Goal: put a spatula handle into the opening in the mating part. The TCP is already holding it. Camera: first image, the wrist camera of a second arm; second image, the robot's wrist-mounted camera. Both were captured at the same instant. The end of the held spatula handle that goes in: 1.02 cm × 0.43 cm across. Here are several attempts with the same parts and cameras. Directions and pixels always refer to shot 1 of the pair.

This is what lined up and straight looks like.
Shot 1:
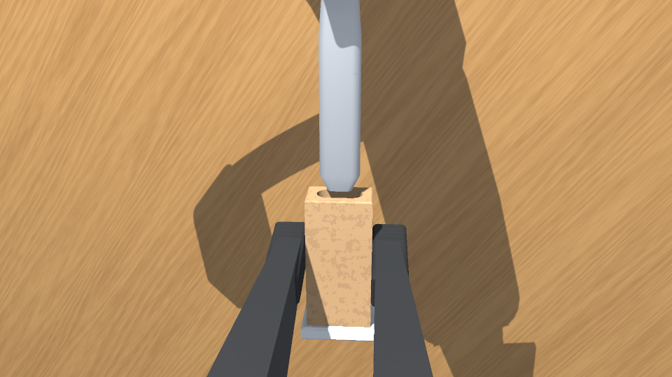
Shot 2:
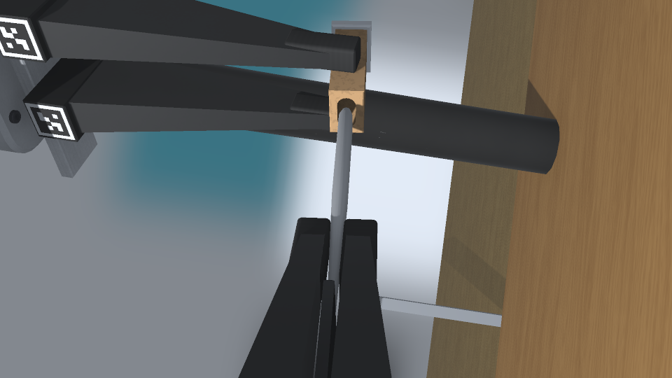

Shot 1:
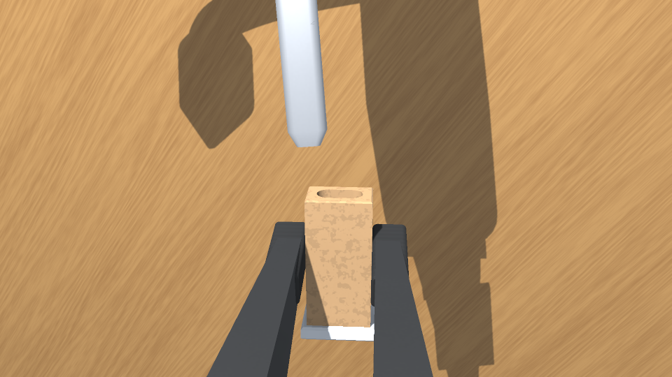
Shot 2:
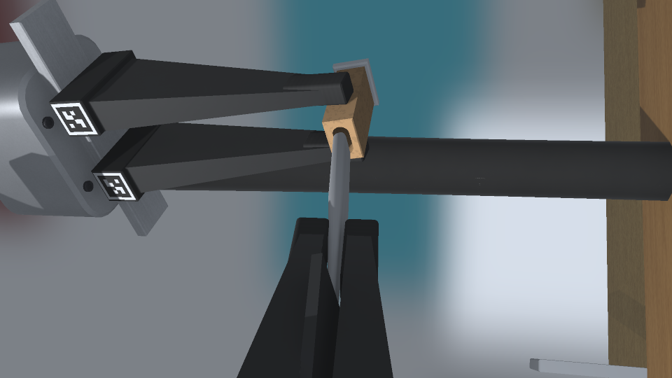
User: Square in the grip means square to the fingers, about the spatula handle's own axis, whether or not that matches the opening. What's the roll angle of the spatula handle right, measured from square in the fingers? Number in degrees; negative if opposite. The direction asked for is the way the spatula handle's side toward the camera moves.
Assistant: 13.0

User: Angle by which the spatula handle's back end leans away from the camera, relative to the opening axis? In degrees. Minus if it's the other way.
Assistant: 8.3

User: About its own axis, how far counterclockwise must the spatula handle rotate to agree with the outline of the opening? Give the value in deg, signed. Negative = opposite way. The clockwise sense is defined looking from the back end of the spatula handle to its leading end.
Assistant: 0.7

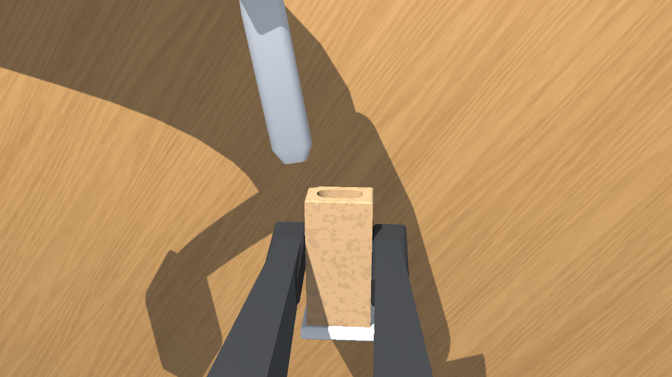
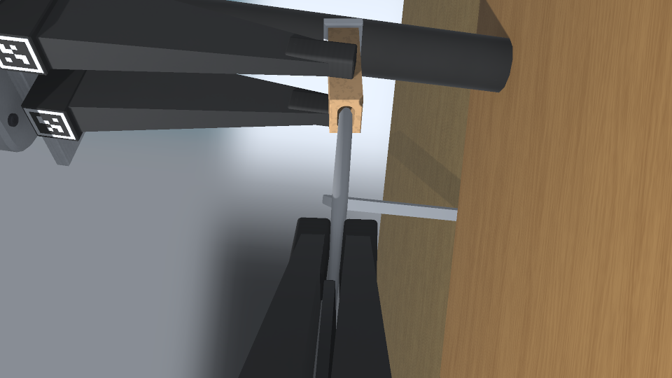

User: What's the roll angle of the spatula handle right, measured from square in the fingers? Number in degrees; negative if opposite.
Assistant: -0.5

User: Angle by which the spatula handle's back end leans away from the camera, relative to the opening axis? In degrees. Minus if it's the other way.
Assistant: -4.2

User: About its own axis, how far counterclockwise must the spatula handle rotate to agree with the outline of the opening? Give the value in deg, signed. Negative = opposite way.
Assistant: -2.0

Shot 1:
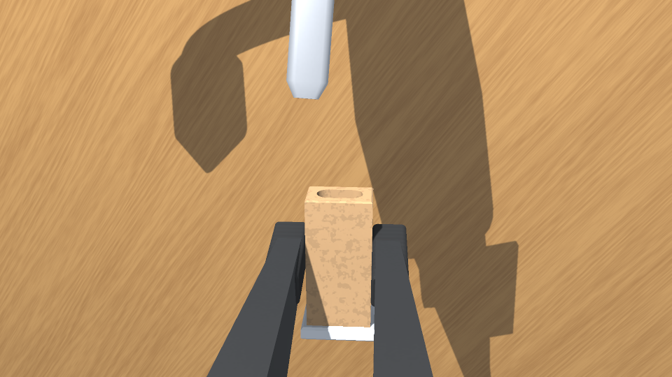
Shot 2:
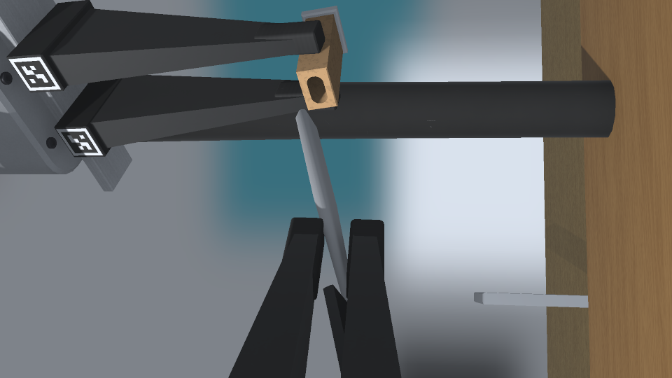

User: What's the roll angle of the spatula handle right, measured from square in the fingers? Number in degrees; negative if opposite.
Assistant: 22.3

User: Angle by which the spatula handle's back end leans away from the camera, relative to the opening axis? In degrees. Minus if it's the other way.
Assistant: 13.3

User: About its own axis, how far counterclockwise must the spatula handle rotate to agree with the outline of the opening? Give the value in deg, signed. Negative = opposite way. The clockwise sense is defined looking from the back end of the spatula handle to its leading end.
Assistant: -10.7

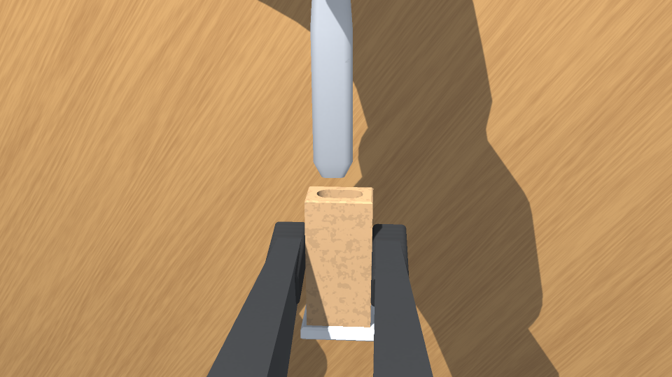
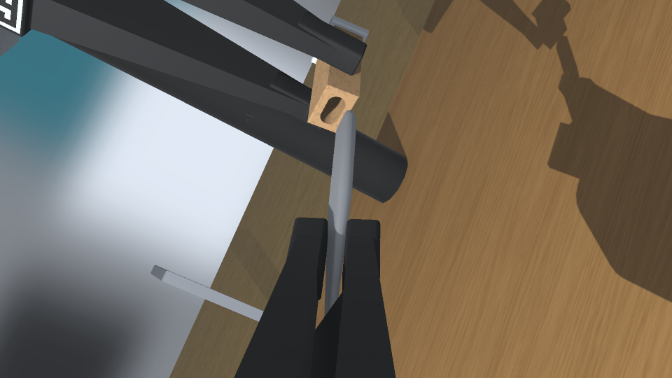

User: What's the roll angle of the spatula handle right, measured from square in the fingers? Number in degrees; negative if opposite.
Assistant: -23.3

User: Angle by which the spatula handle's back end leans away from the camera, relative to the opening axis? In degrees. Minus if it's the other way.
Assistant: -0.3

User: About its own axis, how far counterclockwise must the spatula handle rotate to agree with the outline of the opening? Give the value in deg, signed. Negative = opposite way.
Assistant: -1.3

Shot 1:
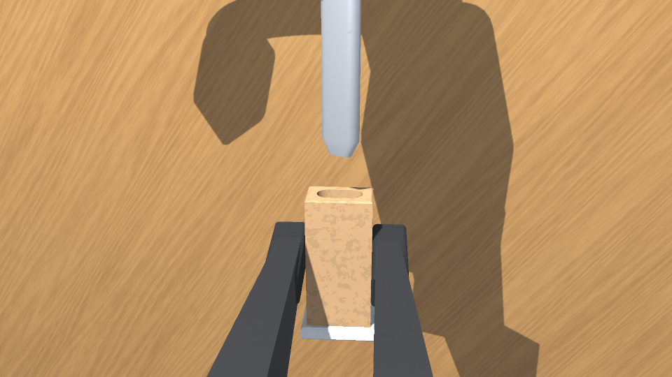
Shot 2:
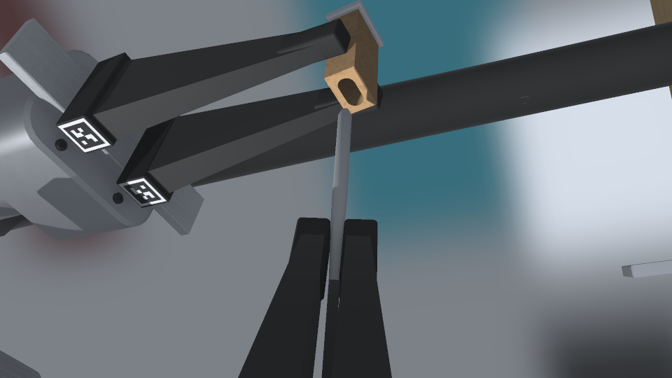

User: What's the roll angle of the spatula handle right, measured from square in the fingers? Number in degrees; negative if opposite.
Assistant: -3.8

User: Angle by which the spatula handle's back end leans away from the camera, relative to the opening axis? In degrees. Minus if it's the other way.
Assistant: 0.5

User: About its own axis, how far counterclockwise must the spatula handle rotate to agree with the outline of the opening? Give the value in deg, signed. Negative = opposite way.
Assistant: 30.6
